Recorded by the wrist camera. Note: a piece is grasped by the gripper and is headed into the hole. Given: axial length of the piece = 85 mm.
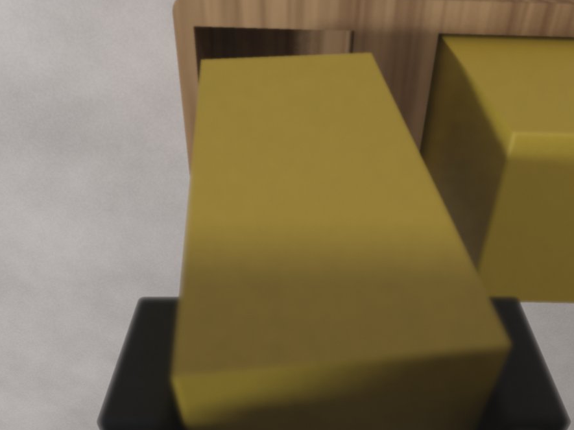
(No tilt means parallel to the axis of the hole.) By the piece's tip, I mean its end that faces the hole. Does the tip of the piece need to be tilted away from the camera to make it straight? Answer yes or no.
yes

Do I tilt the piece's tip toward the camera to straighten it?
No.

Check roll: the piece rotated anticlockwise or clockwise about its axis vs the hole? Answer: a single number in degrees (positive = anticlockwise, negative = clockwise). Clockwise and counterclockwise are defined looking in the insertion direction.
2

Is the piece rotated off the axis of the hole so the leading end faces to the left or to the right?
Left

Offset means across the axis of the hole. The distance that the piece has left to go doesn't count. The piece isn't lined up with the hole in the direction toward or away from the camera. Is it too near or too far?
Too near

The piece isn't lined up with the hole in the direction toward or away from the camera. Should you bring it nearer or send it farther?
Farther
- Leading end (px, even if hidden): (288, 128)
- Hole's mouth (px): (274, 104)
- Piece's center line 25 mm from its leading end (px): (297, 186)
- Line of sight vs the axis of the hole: 22 deg
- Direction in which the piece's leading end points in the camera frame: [-0.11, -0.64, 0.76]

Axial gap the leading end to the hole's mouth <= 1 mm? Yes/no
No
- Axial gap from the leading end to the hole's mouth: 16.8 mm
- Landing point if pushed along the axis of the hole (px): (290, 104)
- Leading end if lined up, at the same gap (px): (271, 129)
